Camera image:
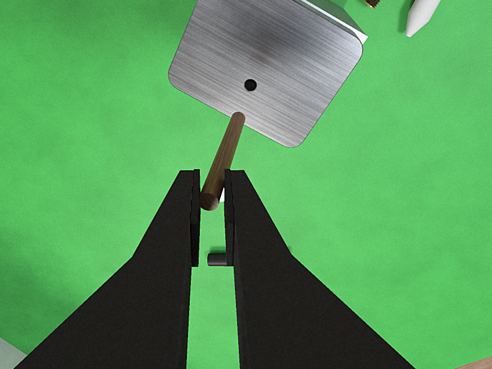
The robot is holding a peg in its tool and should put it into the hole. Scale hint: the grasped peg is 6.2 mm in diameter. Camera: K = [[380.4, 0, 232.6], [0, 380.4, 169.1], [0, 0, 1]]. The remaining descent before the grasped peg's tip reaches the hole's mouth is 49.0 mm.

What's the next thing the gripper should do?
It's lined up and straight, so push it straight in.
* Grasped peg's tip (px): (238, 118)
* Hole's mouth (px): (250, 85)
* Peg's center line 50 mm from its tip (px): (217, 176)
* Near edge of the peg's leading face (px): (240, 112)
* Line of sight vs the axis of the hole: 18 degrees
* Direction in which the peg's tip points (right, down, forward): [0.15, -0.49, 0.86]
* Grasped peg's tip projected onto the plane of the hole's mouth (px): (250, 85)
